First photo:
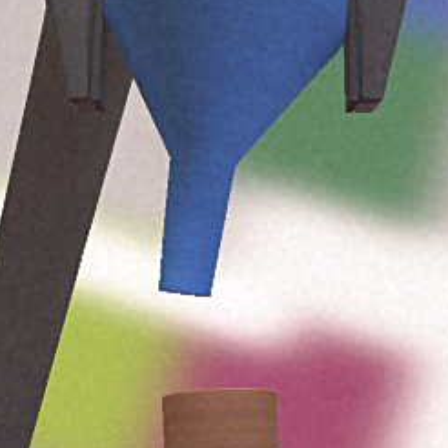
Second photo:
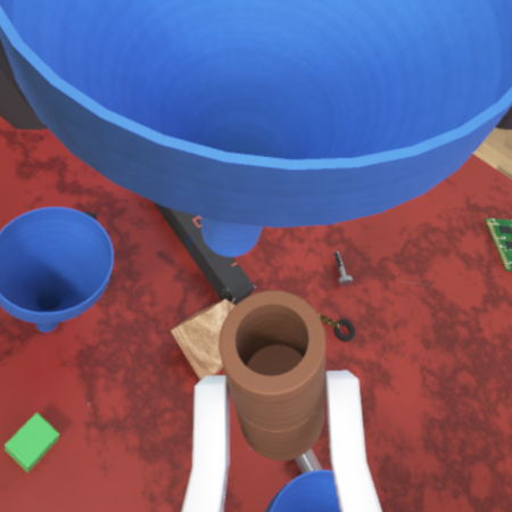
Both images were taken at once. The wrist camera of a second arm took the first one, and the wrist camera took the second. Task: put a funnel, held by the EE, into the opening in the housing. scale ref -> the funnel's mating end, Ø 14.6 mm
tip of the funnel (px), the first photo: (184, 293)
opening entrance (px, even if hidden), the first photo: (219, 394)
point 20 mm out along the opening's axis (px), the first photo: (215, 295)
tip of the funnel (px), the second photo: (230, 228)
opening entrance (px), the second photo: (271, 338)
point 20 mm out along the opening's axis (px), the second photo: (265, 291)
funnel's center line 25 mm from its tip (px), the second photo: (240, 166)
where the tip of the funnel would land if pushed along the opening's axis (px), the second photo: (241, 288)
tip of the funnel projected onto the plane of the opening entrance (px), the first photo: (188, 401)

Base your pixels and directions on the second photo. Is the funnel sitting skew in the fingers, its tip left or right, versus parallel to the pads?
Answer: left

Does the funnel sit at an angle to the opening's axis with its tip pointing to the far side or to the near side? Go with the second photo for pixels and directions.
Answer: far side

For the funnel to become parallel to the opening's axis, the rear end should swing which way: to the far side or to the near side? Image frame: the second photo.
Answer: far side

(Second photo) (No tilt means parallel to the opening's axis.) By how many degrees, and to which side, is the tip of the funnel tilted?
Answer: 8° to the left

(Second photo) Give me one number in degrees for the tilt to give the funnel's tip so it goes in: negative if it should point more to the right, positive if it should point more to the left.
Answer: -8°

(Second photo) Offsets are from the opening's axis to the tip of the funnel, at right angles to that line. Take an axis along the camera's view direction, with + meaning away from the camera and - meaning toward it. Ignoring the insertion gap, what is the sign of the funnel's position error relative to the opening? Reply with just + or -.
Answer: +

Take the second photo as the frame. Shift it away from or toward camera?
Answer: Toward
